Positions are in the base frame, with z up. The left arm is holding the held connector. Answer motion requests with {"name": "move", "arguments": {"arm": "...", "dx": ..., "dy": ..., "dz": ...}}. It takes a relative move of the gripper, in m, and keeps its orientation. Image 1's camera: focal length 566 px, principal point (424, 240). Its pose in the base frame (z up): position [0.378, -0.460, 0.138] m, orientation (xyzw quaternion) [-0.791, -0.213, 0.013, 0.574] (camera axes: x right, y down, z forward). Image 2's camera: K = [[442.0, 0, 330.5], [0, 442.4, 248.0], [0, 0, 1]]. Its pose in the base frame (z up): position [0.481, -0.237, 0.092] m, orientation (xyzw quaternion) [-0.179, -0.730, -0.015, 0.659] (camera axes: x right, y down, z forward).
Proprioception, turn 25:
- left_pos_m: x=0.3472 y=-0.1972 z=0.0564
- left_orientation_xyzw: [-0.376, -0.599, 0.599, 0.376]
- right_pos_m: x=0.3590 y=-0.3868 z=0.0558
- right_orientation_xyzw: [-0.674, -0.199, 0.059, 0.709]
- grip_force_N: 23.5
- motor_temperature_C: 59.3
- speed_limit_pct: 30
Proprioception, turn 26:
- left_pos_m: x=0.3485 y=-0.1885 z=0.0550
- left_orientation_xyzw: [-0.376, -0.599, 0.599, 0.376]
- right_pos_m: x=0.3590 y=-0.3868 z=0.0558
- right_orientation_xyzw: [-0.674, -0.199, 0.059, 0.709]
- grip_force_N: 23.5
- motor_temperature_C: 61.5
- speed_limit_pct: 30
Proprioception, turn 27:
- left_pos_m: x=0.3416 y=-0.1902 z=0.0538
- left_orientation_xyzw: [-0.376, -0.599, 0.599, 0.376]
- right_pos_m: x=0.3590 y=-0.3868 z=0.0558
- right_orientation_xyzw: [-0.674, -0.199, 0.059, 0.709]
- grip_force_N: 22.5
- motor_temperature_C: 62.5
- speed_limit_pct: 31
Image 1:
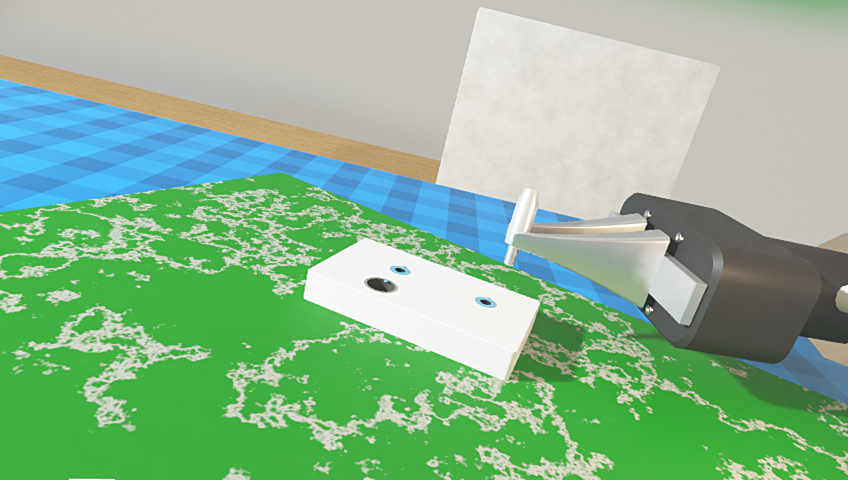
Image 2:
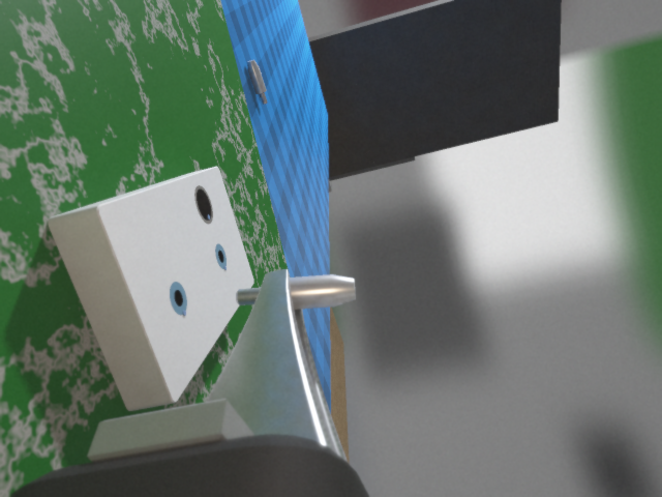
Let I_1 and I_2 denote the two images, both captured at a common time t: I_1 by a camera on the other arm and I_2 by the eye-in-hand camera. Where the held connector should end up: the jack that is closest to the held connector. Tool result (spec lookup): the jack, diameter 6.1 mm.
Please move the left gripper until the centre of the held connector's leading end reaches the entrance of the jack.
{"name": "move", "arguments": {"arm": "left", "dx": -0.0054, "dy": -0.0024, "dz": -0.0228}}

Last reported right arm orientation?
[-0.674, -0.199, 0.059, 0.709]

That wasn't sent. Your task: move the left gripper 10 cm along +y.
{"name": "move", "arguments": {"arm": "left", "dx": 0.0000, "dy": 0.1000, "dz": 0.0000}}
